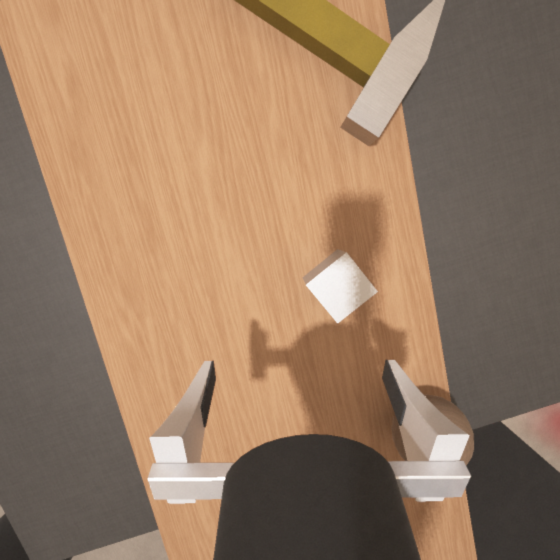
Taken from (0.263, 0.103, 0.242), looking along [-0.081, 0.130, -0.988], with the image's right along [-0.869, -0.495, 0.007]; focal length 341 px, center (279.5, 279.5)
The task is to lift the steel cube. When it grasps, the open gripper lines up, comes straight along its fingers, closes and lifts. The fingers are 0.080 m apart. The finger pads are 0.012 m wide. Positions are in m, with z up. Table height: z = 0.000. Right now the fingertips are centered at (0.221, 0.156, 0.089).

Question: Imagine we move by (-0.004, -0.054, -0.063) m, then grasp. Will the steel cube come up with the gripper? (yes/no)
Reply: no

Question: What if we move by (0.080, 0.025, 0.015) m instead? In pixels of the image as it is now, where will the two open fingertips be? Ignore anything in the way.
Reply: (14, 344) and (203, 343)

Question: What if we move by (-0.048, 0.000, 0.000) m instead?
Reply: (302, 416) and (467, 414)
